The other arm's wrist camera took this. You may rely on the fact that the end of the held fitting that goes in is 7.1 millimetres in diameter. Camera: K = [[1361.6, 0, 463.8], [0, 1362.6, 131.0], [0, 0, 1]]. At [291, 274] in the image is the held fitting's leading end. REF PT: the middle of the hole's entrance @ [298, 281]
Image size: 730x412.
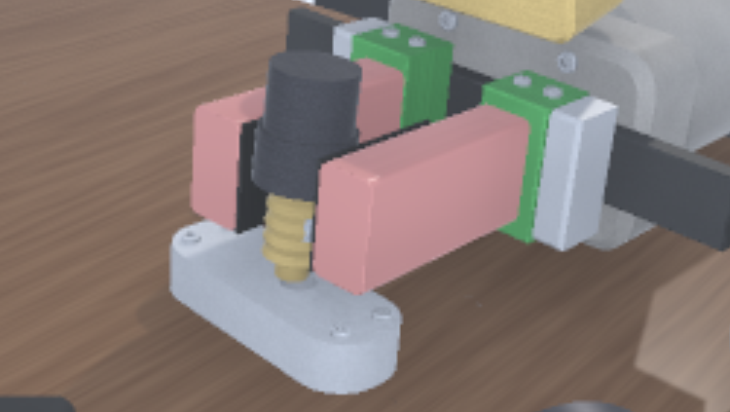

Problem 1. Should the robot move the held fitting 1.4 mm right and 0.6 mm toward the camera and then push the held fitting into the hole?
No. Swing the held fitting's top 2 degrees left and 2 degrees toward the camera, pivoting on its bottom. Then make that move, and slide it straight in.

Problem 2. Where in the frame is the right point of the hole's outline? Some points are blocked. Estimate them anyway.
[316, 282]

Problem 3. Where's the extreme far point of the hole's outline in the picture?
[298, 272]

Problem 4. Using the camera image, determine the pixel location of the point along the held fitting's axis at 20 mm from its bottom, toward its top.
[302, 183]

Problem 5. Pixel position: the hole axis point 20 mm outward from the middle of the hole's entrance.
[304, 192]

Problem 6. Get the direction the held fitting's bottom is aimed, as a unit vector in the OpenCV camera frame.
[-0.15, 0.93, 0.34]

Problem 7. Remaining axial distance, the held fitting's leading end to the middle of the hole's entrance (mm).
1.1 mm

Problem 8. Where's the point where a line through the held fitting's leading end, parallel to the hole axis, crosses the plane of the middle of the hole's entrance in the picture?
[290, 279]

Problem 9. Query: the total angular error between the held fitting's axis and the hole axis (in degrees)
3
